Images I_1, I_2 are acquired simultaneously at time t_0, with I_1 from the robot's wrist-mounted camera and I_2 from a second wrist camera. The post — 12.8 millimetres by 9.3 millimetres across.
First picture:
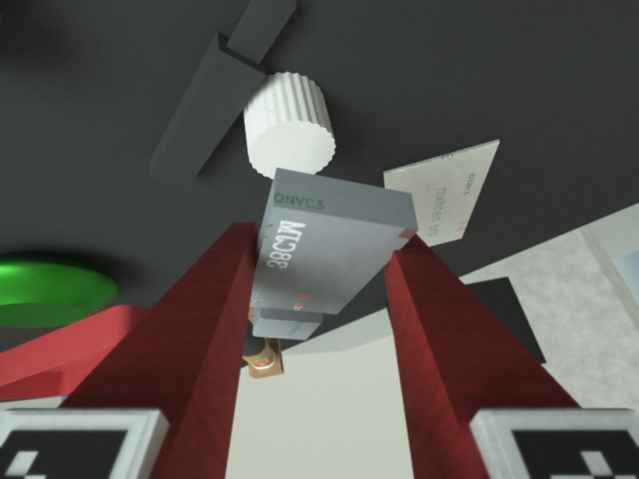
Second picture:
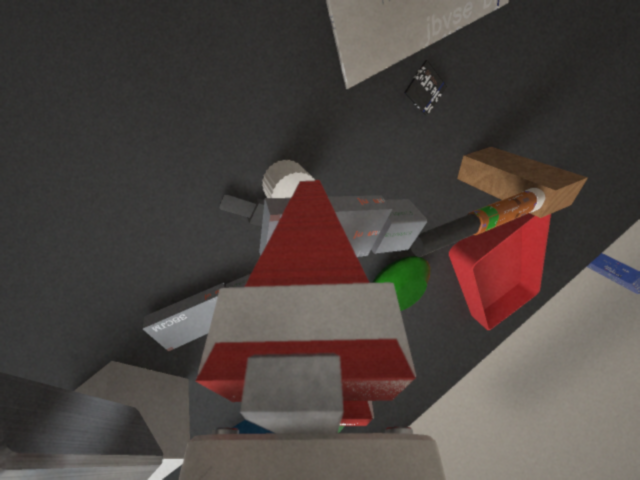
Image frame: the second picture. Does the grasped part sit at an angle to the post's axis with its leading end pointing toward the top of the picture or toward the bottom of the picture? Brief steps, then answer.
Leading end at (408, 224)
50 mm back along its center line: (311, 232)
If it were straight, that would be at (312, 260)
The difference has a component of 25.0 px toward the top of the picture
At about 2.36 px/mm, that's 25.0 / 2.36 = 10.6 mm
Its tail end leans asin(10.6 / 50) = 12° that way, so its leading end points toward the bottom of the picture
Answer: down
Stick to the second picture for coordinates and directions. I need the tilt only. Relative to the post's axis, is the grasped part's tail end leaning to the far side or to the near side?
near side
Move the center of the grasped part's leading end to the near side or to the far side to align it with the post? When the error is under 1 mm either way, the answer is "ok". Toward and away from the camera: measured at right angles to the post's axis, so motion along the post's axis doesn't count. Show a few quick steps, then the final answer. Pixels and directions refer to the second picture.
The second picture: leading end at (408, 224), post at (416, 246)
The first picture: leading end at (281, 316), post at (235, 329)
Let g be the gap along the axis, d the offset away from the second picture's camera, and s the offset downward in the second picture
s ≈ -11.8 mm
In the second picture it looks -0.8 mm out along the axis: 0.83 g + 0.55 d + 0.03 s = -0.8
In the first picture it looks -8.3 mm out along the axis: 0.29 g + 0.94 d - 0.19 s = -8.3
Solving: g = 8.7 mm, d = -13.9 mm
Answer: far side
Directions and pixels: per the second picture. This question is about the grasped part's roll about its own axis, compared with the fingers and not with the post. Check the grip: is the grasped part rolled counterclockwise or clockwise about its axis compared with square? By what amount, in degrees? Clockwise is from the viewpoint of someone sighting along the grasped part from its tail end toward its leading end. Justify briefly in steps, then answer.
Across its leading end, its midline runs from (399, 213) to (417, 236)
Square in the fingers, that would run from (399, 213) to (417, 236)
So it's rolled about 0°
Answer: 0 degrees
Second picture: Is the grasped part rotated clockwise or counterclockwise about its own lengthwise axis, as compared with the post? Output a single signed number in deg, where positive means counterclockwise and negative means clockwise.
-11
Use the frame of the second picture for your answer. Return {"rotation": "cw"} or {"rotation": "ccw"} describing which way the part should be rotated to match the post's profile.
{"rotation": "ccw"}
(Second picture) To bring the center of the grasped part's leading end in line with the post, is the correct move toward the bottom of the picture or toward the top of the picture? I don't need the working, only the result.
down
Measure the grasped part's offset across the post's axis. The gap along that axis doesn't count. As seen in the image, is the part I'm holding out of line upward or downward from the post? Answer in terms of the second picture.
upward
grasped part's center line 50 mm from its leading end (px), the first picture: (320, 248)
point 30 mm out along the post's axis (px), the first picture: (215, 308)
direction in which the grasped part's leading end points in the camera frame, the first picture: [-0.28, 0.51, 0.82]
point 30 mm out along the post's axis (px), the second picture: (368, 266)
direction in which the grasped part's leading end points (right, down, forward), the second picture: [0.93, -0.08, 0.36]
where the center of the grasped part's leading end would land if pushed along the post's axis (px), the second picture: (422, 218)
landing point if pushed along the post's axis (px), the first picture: (283, 321)
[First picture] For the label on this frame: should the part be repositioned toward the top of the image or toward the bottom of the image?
Bottom
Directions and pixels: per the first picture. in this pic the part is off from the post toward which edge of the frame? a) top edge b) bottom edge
a
